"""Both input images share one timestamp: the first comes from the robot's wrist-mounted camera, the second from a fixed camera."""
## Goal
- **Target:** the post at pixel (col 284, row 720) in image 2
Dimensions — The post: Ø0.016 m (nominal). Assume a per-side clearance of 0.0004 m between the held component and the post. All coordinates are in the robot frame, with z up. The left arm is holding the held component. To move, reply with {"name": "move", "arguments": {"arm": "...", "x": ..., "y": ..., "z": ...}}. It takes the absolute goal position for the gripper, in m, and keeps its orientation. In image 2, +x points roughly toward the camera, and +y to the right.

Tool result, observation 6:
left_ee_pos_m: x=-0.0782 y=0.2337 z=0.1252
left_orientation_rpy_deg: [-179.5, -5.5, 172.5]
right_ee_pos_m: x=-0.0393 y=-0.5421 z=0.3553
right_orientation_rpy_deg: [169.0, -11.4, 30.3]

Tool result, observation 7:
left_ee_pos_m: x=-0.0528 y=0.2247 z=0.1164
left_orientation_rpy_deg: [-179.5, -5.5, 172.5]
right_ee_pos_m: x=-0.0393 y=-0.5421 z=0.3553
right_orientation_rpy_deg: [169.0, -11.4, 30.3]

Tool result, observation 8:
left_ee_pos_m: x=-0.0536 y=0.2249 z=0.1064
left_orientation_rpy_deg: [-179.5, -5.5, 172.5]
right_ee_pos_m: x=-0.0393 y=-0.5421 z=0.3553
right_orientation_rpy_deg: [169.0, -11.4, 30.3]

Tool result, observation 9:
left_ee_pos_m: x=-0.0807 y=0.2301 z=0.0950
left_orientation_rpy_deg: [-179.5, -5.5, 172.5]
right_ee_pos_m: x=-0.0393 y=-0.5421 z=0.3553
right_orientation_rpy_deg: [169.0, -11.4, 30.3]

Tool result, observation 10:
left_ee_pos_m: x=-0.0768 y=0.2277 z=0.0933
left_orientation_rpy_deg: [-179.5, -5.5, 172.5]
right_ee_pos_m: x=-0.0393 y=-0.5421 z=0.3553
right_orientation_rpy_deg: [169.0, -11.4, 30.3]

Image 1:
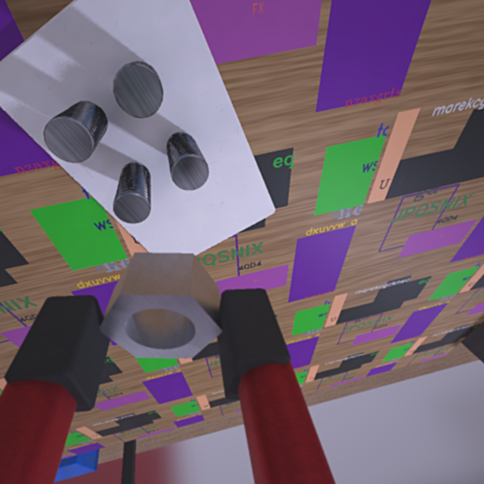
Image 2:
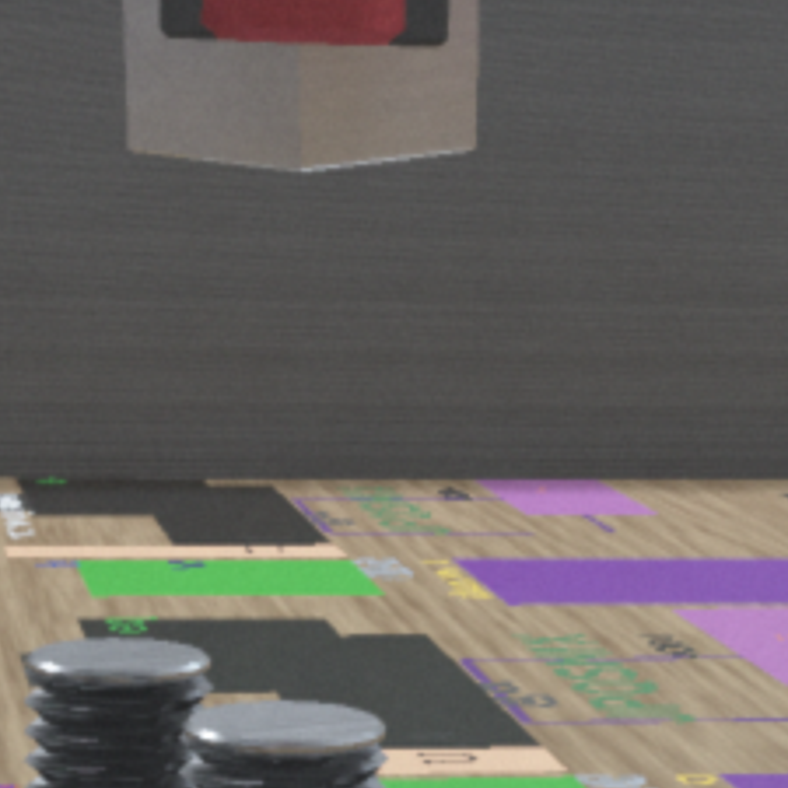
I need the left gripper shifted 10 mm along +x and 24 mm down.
{"name": "move", "arguments": {"arm": "left", "x": -0.0668, "y": 0.2277, "z": 0.0693}}
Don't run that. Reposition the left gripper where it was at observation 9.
{"name": "move", "arguments": {"arm": "left", "x": -0.0807, "y": 0.2301, "z": 0.0950}}
